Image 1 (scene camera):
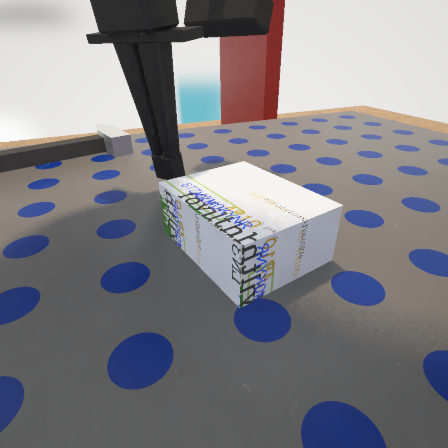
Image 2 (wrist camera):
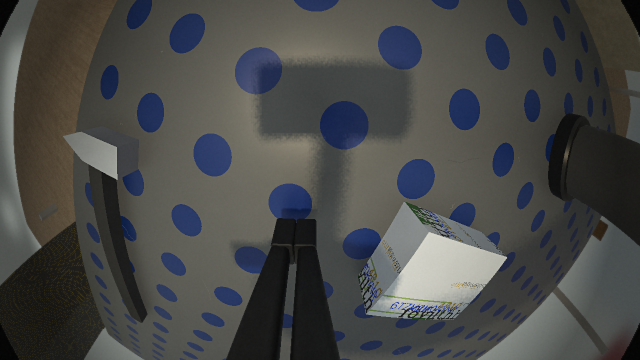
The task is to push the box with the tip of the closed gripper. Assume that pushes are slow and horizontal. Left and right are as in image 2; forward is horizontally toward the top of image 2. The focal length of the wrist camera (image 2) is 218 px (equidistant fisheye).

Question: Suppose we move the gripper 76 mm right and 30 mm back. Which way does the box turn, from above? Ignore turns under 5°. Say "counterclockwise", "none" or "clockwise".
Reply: none

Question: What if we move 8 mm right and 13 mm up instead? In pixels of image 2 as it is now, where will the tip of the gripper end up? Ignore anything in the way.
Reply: [311, 242]
